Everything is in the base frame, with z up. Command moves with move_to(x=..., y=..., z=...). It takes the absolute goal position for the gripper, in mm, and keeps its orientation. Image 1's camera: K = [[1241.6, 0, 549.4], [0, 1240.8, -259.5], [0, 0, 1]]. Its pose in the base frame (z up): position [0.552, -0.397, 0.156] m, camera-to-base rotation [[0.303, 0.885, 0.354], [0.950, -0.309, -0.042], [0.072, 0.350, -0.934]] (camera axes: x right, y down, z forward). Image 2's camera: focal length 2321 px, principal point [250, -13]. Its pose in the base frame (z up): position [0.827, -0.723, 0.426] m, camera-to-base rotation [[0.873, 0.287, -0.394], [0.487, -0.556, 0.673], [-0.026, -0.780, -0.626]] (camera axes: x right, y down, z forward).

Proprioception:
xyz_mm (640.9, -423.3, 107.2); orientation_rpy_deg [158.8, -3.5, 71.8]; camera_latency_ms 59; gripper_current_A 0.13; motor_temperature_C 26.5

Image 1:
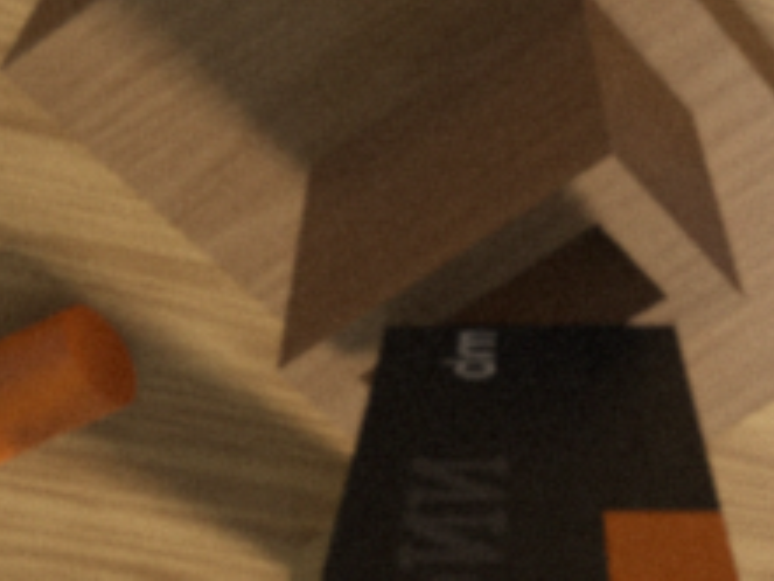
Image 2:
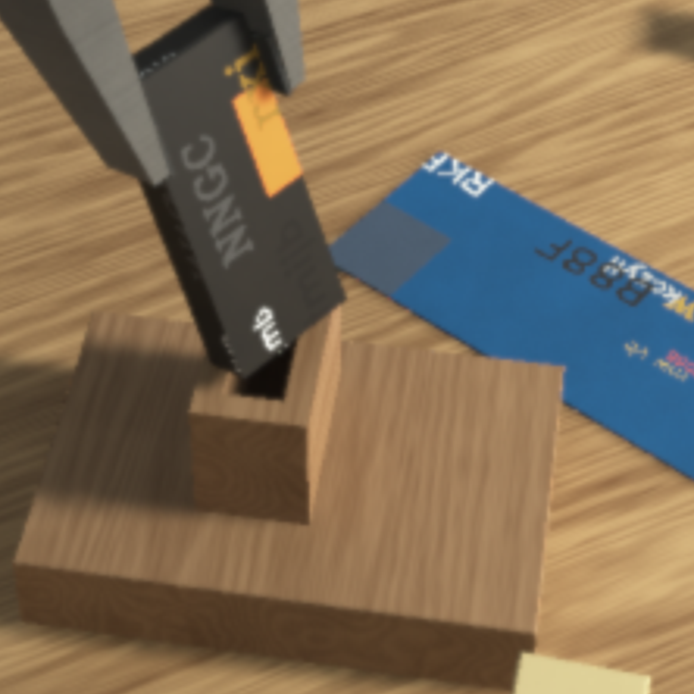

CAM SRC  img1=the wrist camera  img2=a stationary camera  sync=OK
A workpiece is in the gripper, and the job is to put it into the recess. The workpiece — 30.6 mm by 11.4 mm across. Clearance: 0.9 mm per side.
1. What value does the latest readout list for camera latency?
59 ms
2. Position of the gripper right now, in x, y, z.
(640.9, -423.3, 107.2)
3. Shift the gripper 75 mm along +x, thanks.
move_to(x=715.9, y=-423.3, z=107.2)
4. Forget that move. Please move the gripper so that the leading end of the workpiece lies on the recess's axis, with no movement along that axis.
move_to(x=638.0, y=-424.3, z=107.2)
